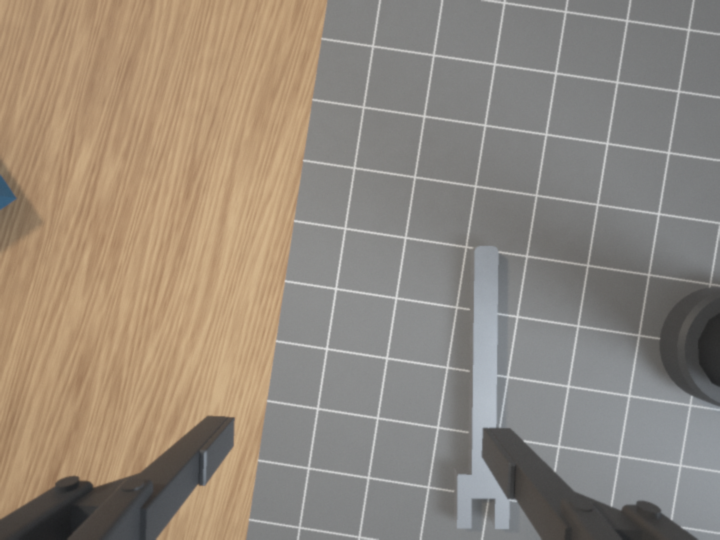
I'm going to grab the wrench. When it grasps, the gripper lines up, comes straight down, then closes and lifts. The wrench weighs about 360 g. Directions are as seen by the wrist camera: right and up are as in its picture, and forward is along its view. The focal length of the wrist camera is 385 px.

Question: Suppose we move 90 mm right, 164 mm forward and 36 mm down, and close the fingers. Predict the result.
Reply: It's held firmly, and lifts cleanly.

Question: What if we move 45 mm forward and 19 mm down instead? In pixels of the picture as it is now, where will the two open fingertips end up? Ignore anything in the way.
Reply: [266, 431] and [451, 438]

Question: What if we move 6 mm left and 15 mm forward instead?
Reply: [231, 414] and [453, 423]
